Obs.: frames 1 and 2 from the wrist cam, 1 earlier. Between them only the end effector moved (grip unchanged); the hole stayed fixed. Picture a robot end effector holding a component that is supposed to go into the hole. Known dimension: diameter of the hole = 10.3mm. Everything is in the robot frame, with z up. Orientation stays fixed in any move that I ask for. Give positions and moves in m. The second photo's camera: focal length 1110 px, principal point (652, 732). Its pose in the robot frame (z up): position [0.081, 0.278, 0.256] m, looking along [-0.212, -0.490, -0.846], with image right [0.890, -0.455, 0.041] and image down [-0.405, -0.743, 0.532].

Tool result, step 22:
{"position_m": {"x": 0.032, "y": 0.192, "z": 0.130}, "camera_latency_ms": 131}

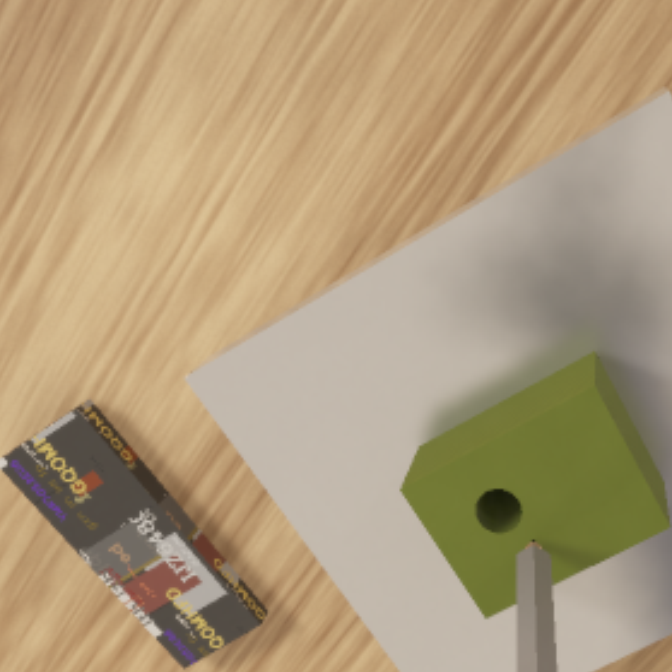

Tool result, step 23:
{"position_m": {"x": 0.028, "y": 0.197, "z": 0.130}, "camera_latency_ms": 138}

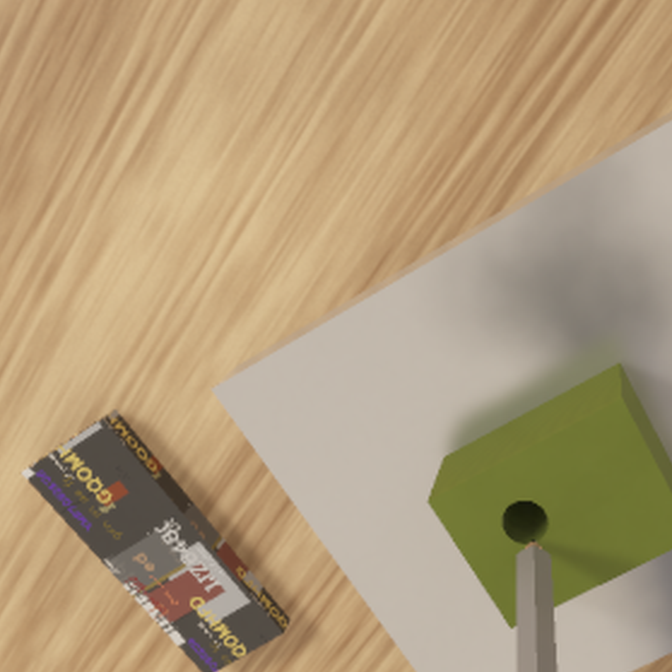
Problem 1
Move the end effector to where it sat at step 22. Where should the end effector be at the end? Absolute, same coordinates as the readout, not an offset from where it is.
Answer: {"x": 0.032, "y": 0.192, "z": 0.130}
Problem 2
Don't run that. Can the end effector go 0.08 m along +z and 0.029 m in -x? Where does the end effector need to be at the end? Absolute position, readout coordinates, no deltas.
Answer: {"x": -0.001, "y": 0.197, "z": 0.210}
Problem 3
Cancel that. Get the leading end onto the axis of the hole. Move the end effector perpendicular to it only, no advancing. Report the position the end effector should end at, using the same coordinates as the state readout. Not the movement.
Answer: {"x": 0.029, "y": 0.202, "z": 0.130}
